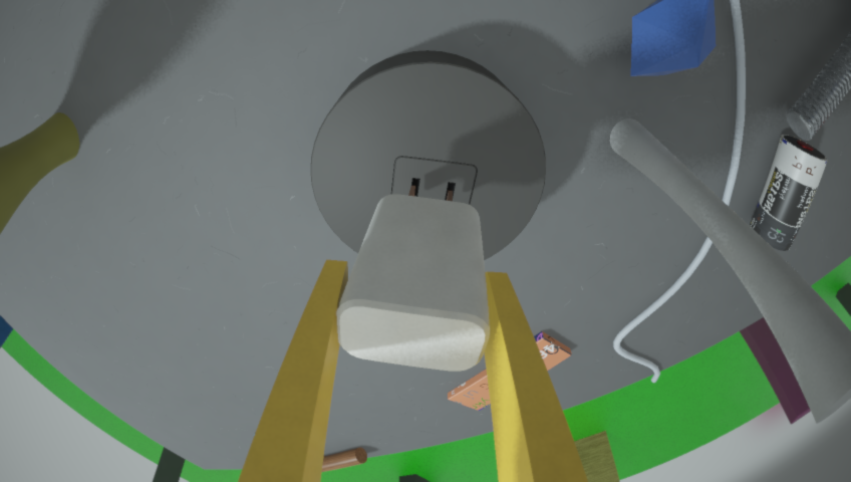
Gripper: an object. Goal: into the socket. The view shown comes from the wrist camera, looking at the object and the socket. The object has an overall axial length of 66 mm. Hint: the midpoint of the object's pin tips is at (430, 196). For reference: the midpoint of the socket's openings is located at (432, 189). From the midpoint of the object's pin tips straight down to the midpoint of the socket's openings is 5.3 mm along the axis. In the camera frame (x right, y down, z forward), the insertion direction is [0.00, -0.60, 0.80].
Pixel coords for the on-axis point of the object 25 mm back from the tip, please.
(425, 233)
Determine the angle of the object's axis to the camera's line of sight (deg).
26
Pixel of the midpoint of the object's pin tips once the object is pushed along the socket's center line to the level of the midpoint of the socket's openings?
(430, 188)
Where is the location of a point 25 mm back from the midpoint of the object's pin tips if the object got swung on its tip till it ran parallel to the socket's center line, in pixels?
(433, 238)
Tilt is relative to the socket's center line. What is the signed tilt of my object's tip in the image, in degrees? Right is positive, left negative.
5°
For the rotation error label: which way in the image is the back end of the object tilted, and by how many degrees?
Left, 5°
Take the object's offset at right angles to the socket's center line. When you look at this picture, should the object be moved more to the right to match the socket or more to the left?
right
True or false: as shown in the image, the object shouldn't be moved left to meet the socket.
True
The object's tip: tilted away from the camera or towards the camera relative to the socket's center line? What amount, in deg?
4 degrees away
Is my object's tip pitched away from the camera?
Yes.
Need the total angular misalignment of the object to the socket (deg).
7
